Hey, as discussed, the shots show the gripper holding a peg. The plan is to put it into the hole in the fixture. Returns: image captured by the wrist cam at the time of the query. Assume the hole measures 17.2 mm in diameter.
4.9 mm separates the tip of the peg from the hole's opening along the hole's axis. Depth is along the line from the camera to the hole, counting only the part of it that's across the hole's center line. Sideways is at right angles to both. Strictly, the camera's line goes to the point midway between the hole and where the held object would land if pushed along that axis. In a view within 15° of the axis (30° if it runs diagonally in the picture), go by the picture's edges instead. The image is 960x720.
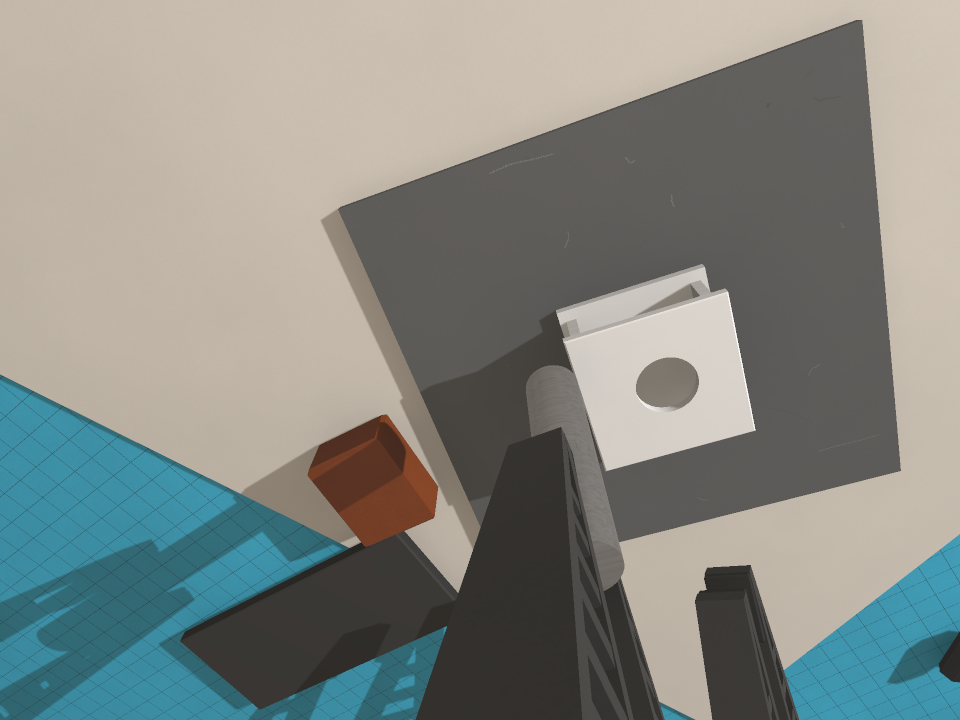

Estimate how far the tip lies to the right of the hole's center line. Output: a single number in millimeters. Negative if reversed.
-29.5
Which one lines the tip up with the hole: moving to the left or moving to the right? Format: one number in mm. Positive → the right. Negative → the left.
29.5
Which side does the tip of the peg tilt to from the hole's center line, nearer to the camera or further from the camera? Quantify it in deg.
Nearer, 3 degrees
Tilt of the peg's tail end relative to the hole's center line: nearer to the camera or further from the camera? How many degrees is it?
Further, 3 degrees
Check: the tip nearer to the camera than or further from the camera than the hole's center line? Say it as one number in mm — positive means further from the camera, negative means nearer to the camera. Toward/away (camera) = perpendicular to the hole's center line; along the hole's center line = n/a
-13.1
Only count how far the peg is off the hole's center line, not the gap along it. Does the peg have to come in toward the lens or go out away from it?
out
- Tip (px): (552, 388)
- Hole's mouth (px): (667, 385)
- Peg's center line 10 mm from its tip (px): (555, 408)
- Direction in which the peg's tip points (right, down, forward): [0.00, -0.49, 0.87]
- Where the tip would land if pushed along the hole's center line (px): (550, 379)
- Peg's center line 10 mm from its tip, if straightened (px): (555, 406)
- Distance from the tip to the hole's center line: 32.2 mm
